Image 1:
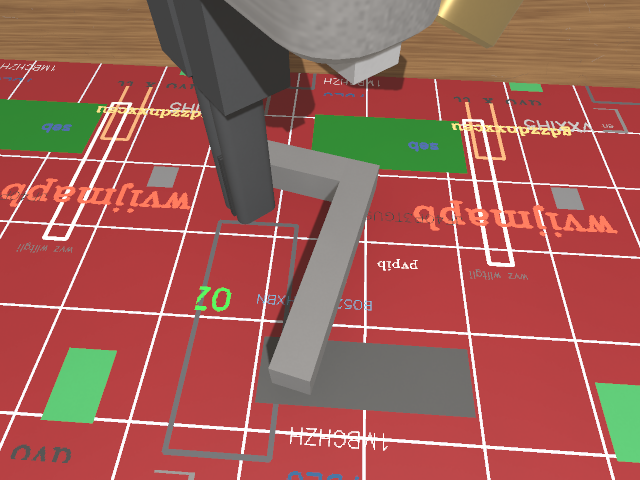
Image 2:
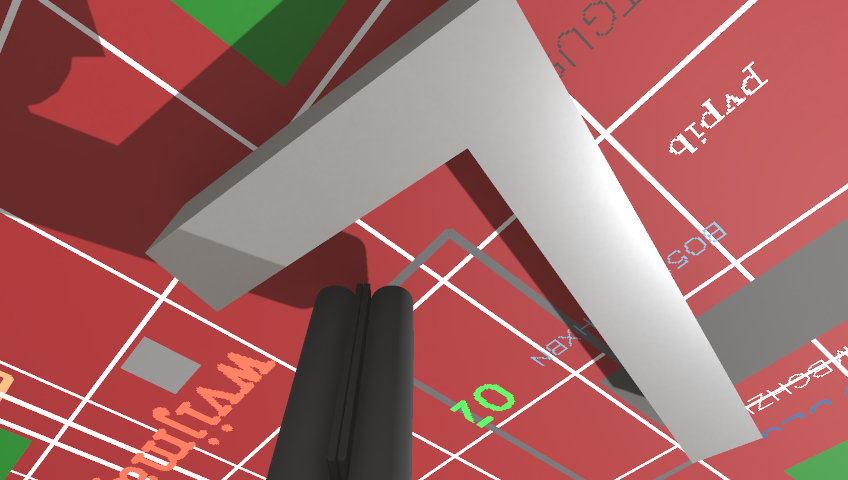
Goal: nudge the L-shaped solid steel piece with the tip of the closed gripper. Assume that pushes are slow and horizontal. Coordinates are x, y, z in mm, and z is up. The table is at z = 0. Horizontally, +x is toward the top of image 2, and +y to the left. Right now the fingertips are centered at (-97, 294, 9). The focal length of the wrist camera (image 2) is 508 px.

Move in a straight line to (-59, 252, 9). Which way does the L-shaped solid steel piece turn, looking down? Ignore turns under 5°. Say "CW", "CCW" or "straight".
CW

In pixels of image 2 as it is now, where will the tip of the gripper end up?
(651, 113)

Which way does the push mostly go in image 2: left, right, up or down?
right

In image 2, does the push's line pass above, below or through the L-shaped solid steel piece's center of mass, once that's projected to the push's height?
Above it

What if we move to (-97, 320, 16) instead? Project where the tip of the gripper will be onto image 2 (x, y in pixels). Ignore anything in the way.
(209, 349)
